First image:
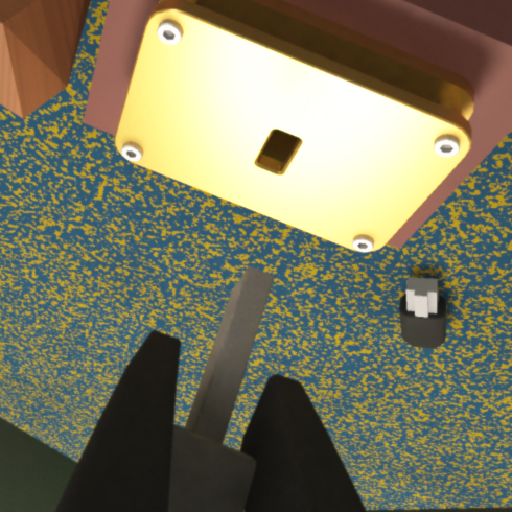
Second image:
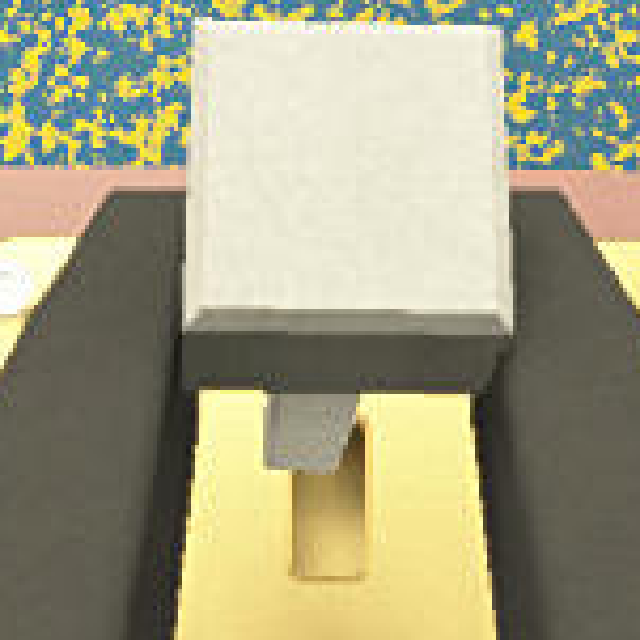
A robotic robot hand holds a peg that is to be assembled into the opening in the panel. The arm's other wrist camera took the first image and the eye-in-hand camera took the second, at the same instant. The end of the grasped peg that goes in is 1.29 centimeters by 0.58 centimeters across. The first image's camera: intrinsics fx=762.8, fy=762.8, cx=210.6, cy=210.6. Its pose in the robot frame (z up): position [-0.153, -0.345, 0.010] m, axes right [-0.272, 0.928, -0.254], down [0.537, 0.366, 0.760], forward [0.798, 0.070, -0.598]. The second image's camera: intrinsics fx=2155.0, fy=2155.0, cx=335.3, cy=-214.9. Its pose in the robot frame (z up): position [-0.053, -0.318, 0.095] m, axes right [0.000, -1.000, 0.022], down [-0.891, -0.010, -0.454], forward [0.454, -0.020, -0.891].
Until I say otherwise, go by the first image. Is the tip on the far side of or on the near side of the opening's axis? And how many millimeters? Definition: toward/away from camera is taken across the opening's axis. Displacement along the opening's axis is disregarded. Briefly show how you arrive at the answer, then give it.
Tip at (252, 285), opening at (277, 152)
Gap along the axis ≈ 35.4 mm
Pushed straight in, it lands at (284, 164)
Its miss has a component of 9.1 px to the far side
Scale that way ≈ 2.83 px/mm
Offset = 9.1 / 2.83 = 3.2 mm
Final answer: 3.2 mm to the far side

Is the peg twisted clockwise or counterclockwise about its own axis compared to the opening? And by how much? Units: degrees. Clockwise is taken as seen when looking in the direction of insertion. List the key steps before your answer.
Across its tip, its midline runs from (239, 279) to (264, 290)
Matched to the opening, that would run from (239, 279) to (264, 290)
So it's rolled about 0°
Final answer: 0°

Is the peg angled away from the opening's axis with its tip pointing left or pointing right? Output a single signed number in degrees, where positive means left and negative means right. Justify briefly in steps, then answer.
Tip at (252, 285)
30 mm back along its center line: (209, 414)
If it were straight, that would be at (216, 415)
The difference has a component of 7.2 px left
At about 5.34 px/mm, that's 7.2 / 5.34 = 1.3 mm
Its back end leans asin(1.3 / 30) = 2° that way, so its tip points right
Final answer: -2

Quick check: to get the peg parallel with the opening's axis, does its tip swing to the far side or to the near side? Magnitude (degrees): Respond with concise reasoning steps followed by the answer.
If it were straight, the peg would be seen about 58° from end-on
It's seen about 58° from end-on
Its back end leans 58 - 58 = 0°
Final answer: 0°

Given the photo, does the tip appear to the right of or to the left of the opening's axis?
right

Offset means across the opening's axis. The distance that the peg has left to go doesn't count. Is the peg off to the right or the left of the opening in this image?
The right

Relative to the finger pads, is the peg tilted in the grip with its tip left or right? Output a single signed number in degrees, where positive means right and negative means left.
+4
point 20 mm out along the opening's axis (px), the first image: (259, 217)
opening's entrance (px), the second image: (329, 495)
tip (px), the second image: (301, 386)
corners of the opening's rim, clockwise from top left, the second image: (293, 419), (364, 419), (365, 574), (292, 574)
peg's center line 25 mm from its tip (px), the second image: (319, 303)
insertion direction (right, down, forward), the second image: [-0.02, 0.45, 0.89]
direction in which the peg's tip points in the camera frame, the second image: [-0.06, 0.47, 0.88]
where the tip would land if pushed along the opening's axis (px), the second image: (298, 464)

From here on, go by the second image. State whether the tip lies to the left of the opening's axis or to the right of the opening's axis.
left

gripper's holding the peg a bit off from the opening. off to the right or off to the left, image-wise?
to the left
